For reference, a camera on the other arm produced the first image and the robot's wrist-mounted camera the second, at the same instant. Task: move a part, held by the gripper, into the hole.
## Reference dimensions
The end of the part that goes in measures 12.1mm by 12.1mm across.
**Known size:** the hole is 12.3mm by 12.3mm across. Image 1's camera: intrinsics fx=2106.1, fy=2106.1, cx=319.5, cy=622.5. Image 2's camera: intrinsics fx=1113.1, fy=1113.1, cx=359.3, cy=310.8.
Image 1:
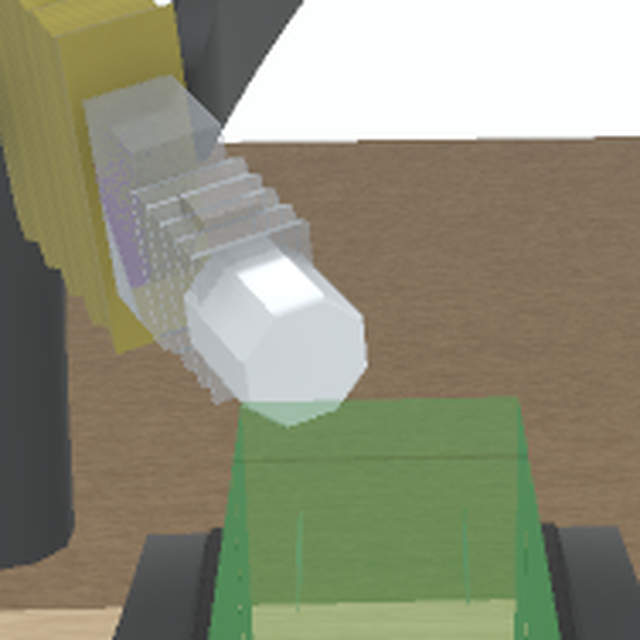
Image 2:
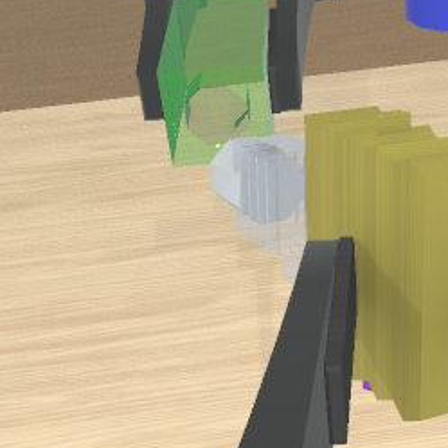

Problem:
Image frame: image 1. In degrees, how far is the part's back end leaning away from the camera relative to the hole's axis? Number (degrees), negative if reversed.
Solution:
-10
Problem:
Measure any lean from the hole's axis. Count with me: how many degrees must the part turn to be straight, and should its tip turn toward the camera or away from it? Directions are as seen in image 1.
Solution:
10 degrees, toward the camera.
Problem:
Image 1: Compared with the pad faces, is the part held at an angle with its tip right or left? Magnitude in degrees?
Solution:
Right, 31 degrees
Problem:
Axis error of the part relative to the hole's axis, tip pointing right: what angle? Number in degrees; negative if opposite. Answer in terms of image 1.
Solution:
27
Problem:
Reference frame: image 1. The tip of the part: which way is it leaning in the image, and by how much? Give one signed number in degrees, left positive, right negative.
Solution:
-27°
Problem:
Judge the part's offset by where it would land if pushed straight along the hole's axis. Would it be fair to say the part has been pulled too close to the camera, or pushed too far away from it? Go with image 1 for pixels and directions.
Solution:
pulled
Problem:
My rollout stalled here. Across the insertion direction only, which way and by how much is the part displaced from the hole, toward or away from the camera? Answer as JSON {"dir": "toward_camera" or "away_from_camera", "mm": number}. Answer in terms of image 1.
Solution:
{"dir": "toward_camera", "mm": 2}
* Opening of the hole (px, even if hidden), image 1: (381, 525)
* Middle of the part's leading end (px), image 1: (307, 364)
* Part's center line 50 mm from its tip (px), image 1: (98, 138)
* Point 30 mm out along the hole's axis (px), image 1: (379, 381)
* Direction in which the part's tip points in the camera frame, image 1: [0.44, 0.56, -0.70]
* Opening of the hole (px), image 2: (216, 117)
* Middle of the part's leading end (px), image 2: (241, 170)
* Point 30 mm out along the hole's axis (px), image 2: (207, 192)
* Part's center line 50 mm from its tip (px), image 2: (384, 253)
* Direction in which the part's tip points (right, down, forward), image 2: [-0.49, -0.33, 0.81]
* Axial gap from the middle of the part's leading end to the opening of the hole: 28 mm
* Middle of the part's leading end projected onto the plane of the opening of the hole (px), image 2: (246, 102)
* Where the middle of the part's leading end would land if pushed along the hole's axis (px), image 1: (298, 495)
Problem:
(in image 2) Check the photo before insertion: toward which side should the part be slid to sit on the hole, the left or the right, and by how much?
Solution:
The left, 6 mm
